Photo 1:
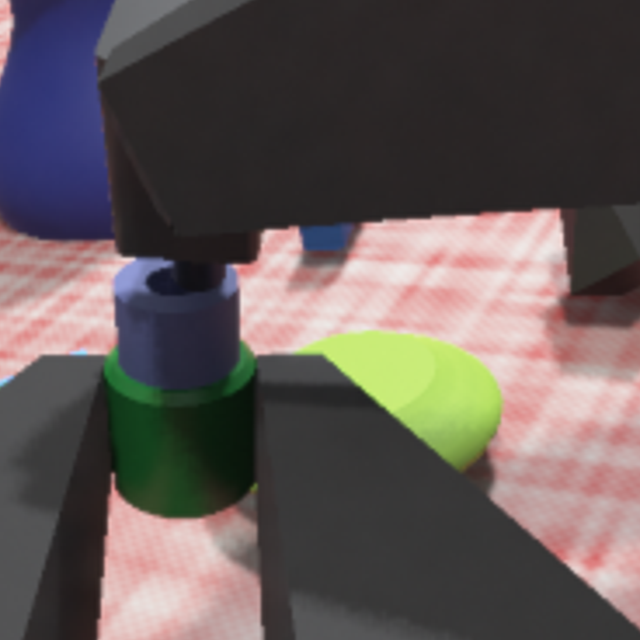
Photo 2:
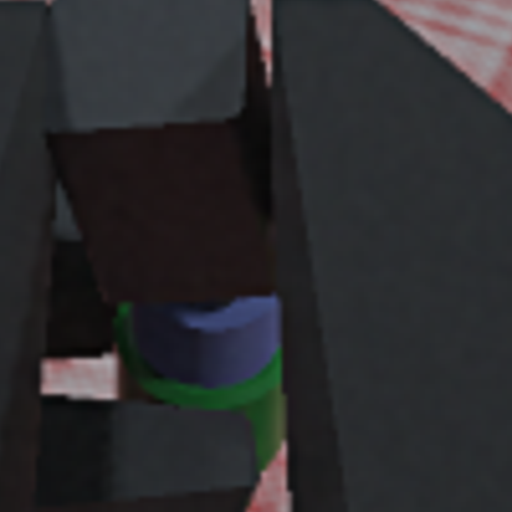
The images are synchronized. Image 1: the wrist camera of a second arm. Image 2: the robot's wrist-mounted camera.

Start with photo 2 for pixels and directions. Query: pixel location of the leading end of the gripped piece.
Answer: (212,285)
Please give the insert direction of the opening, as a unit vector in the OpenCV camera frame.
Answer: [-0.03, 0.70, 0.71]
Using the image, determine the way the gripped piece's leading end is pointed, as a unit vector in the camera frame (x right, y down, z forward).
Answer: [0.18, 0.68, 0.71]
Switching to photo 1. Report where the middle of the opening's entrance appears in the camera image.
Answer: (175,280)
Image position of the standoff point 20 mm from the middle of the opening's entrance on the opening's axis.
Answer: (166,84)
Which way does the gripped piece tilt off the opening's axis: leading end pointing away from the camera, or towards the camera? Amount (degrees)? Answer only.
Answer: Away, 11.6°
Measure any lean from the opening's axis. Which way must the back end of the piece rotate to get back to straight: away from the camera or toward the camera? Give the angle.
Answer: Away from the camera, 11.6°
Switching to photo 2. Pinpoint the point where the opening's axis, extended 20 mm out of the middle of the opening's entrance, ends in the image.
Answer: (222,100)
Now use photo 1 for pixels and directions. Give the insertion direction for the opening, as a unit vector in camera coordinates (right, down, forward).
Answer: [0.03, 0.86, 0.51]
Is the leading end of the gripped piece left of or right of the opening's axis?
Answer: Right
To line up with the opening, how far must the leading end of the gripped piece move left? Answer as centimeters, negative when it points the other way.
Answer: 0.23
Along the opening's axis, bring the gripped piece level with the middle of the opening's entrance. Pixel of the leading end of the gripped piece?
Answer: (199,281)
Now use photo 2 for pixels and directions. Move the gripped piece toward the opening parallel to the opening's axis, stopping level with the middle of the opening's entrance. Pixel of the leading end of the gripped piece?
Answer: (212,290)
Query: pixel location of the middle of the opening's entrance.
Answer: (211,265)
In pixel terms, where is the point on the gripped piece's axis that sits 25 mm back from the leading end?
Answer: (152,79)
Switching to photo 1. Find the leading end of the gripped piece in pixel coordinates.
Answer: (199,275)
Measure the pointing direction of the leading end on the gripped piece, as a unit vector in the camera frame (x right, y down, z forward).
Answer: [0.05, 0.74, 0.67]
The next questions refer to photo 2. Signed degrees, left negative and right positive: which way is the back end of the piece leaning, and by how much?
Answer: -11.6°
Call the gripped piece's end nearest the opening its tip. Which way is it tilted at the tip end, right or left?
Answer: right
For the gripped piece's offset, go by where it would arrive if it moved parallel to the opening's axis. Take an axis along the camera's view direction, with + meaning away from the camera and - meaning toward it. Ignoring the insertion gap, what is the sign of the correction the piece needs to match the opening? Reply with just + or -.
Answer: +
